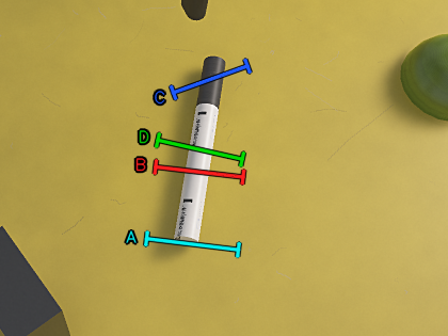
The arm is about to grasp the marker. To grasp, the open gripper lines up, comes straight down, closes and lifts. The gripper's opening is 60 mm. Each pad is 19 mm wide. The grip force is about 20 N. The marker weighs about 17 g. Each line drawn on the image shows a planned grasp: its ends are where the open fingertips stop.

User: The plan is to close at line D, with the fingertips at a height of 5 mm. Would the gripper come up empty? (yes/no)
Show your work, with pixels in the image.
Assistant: Open fingertips: [157, 140] and [242, 159]
Way in: clear.
The fingers overlap it by 11 mm from their tips.
They meet a corner or a slope.
That's too steep for friction to hold.
Answer: yes
